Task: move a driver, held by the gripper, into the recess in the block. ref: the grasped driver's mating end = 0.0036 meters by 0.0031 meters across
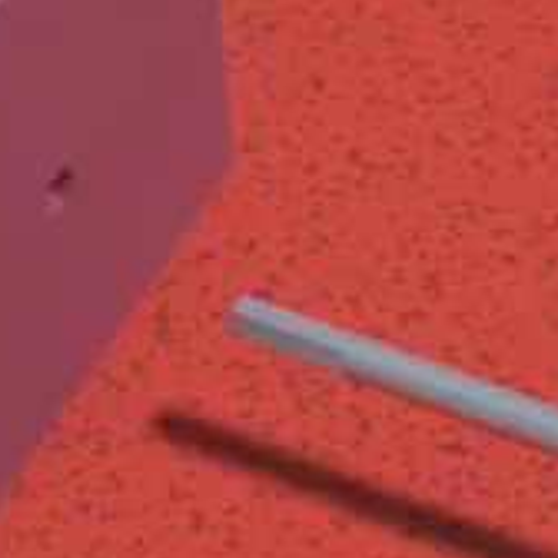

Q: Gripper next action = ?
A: Roll the driver 2 deg clockwise, as seen from its back end. Move the driver 4.6 mm up in the image and 6.0 mm toward the camera. Then push it straight in.
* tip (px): [237, 314]
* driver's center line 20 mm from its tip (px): [467, 399]
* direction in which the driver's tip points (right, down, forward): [-0.88, -0.30, 0.38]
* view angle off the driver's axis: 68 deg
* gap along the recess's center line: 15.0 mm
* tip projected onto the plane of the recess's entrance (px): [70, 257]
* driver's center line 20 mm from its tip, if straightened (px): [470, 394]
